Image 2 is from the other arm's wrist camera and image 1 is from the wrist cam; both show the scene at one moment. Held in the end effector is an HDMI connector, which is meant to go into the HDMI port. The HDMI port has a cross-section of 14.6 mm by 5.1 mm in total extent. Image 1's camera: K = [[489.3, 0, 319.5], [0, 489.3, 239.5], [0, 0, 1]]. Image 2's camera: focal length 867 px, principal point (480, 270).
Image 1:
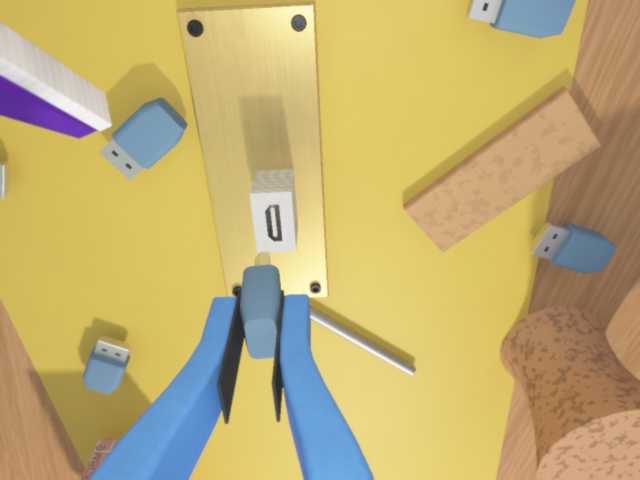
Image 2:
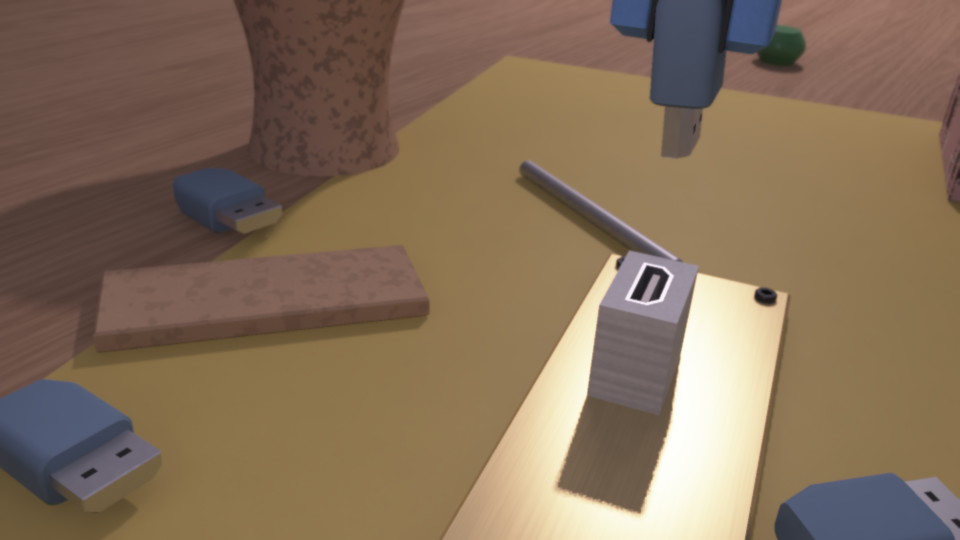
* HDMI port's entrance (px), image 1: (273, 223)
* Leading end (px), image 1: (263, 271)
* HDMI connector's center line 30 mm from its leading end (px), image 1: (262, 339)
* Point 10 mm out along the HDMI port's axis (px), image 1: (271, 238)
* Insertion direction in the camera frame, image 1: [0.00, -0.51, 0.86]
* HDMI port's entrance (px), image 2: (651, 284)
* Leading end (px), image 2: (682, 145)
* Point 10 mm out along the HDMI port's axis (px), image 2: (659, 236)
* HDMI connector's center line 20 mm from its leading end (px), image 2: (692, 28)
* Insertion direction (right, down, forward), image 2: [-0.05, 0.87, 0.48]
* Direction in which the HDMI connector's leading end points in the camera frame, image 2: [0.02, 0.89, 0.46]
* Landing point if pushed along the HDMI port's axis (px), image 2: (657, 282)
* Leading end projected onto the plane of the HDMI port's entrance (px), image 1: (271, 227)
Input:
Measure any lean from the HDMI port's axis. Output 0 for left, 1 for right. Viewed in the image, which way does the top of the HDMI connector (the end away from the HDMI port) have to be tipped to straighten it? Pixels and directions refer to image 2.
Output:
1
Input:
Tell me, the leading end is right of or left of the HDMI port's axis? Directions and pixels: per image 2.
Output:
Right
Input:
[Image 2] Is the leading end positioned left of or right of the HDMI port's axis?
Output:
Right
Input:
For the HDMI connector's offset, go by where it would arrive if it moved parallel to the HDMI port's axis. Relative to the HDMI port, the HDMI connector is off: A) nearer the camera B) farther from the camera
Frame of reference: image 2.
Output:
B
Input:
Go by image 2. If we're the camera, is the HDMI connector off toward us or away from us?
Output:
away from us
